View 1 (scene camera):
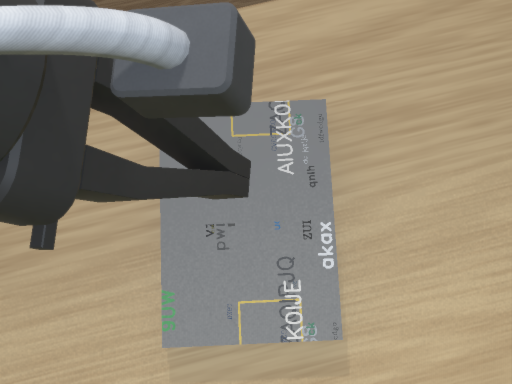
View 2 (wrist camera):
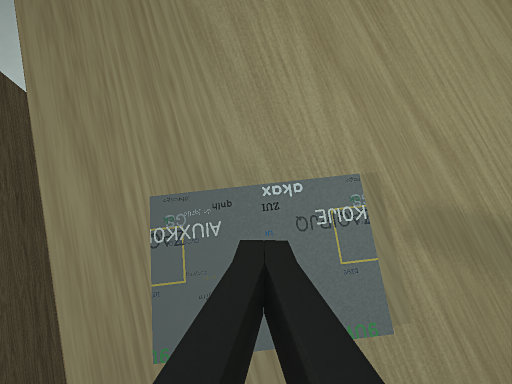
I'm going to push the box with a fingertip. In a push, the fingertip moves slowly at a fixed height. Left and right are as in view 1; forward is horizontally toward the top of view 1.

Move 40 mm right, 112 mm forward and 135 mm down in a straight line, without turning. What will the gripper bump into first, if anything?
The box
